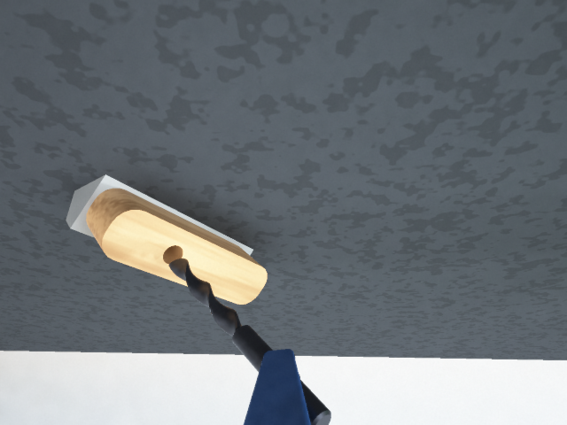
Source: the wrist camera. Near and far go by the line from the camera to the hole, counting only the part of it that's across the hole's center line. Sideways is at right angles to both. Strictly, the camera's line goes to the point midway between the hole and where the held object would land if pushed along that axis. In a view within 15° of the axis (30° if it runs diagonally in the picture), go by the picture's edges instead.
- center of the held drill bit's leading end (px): (177, 262)
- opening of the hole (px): (173, 254)
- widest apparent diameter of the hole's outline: 22 px
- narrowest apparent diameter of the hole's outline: 17 px
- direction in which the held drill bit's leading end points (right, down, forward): [-0.60, -0.39, 0.70]

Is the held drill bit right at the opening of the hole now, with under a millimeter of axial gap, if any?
no
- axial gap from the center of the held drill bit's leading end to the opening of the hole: 8 mm
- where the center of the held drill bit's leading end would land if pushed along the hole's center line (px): (169, 253)

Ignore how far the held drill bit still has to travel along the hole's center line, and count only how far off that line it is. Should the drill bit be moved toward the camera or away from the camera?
away from the camera

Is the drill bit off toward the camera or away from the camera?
toward the camera

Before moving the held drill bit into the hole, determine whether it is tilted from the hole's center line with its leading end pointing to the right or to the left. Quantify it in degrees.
left, 1°

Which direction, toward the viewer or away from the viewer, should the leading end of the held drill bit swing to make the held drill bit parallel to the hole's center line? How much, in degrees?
away, 1°
